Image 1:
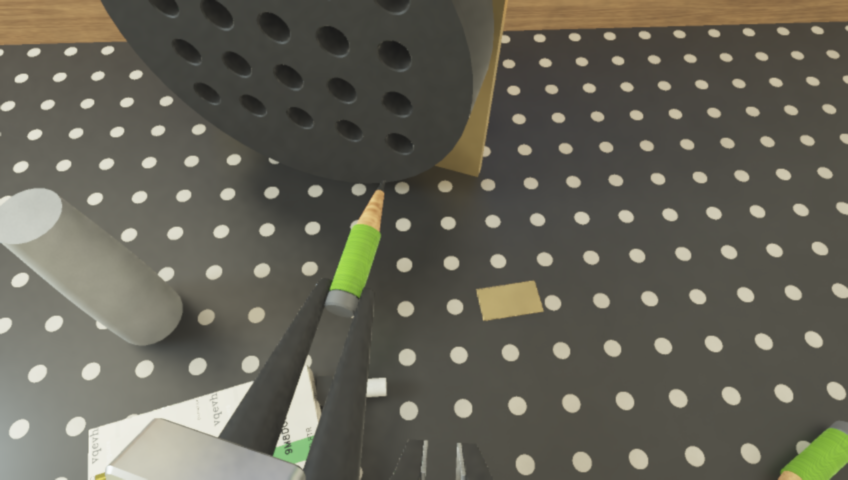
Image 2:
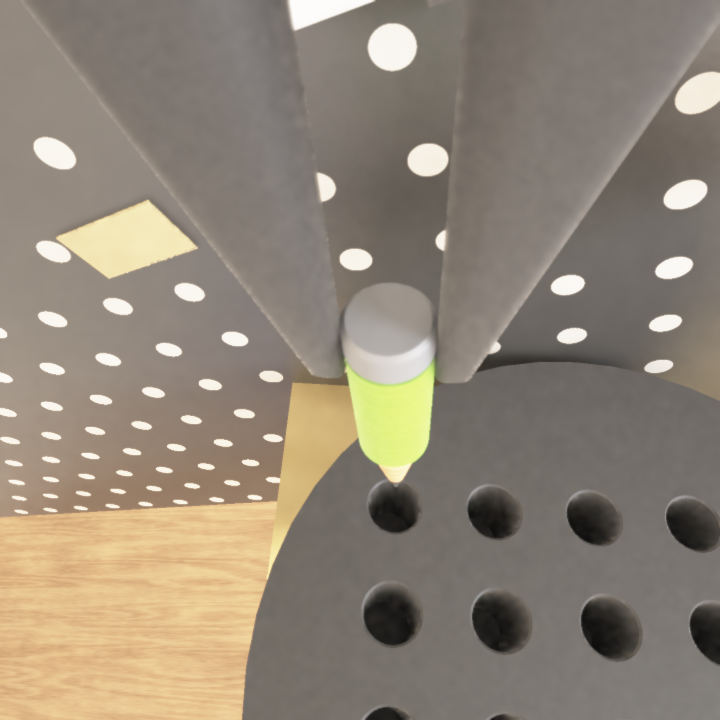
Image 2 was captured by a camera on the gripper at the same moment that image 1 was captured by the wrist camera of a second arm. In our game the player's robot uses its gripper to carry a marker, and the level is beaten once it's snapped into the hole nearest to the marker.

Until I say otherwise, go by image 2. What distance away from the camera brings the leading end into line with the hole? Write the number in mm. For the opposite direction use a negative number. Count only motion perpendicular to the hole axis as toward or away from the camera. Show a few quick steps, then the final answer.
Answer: Image 2: leading end at [396, 484], hole at [394, 505]
Image 1: leading end at [384, 180], hole at [399, 144]
Let g be the gap along the axis, d the offset away from image 2's camera, and s the offset to the right in image 2
s ≈ -1.2 mm
In image 2 it looks 6.2 mm out along the axis: 0.3 g + 0.96 d + 0.01 s = 6.2
In image 1 it looks 23.8 mm out along the axis: 0.8 g + 0.6 d + 0.06 s = 23.8
Solving: g = 32.6 mm, d = -3.7 mm
=> +3.7
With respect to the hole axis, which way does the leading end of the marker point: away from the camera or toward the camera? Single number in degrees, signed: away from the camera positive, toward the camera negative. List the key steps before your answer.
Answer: If it were straight, the marker would be seen about 19° from end-on
It's seen about 18° from end-on
Its rear end leans 19 - 18 = 1° toward the camera, so its leading end points away from the camera
=> +1
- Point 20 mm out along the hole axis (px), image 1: [388, 167]
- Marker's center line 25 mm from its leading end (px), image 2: [394, 453]
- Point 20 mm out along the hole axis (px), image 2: [399, 487]
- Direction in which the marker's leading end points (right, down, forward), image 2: [0.07, 0.51, 0.86]
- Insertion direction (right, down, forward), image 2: [-0.02, 0.51, 0.86]
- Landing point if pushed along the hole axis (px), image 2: [388, 514]
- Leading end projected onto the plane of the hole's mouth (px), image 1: [401, 141]
